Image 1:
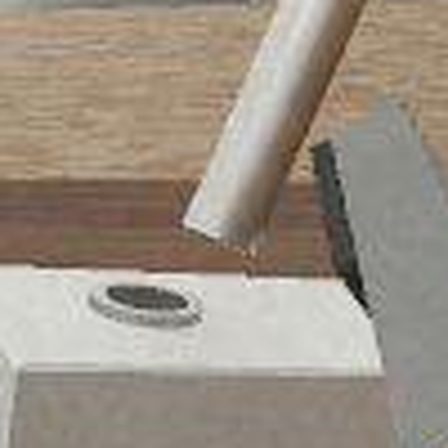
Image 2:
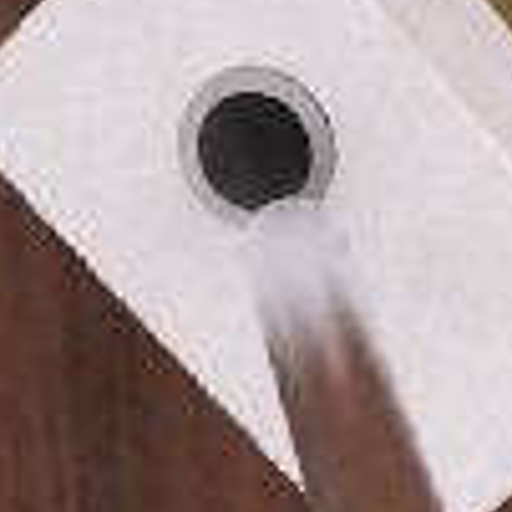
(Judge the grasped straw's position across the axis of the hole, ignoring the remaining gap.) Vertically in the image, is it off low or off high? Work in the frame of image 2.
Low
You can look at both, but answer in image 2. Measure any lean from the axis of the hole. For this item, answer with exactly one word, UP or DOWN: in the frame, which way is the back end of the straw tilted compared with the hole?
DOWN
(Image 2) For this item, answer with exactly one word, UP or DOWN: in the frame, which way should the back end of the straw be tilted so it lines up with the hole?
UP
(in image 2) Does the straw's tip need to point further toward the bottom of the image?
Yes
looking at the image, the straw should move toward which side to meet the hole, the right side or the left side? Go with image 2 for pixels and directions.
the left side
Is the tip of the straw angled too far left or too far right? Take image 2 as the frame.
Too far left
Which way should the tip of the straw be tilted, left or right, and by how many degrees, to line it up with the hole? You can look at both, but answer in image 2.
Right, 18 degrees
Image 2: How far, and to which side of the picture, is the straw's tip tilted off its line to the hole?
18° to the left
